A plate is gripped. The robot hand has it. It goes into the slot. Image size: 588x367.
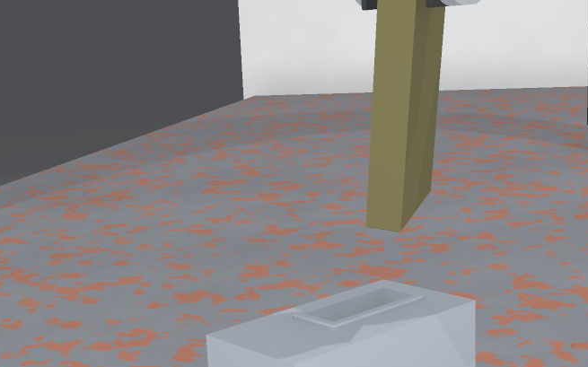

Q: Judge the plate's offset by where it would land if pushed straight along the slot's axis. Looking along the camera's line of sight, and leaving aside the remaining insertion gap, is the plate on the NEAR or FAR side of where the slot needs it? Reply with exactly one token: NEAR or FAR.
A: NEAR
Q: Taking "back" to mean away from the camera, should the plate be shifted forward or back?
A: back
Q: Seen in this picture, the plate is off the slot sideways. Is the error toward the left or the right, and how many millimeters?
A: Toward the right, 8 mm
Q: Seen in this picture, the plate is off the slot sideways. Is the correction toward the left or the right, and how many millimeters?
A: Toward the left, 8 mm
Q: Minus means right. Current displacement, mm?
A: -8 mm
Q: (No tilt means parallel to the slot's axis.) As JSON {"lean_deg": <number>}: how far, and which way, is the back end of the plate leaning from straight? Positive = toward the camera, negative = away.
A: {"lean_deg": 11}
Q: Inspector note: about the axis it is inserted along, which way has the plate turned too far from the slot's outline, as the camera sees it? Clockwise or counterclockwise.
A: counterclockwise
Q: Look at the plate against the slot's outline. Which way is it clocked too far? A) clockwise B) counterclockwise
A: B
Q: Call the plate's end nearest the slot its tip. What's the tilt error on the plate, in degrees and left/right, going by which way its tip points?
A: 4° left
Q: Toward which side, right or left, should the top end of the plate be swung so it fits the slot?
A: left
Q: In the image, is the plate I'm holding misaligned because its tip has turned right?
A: No
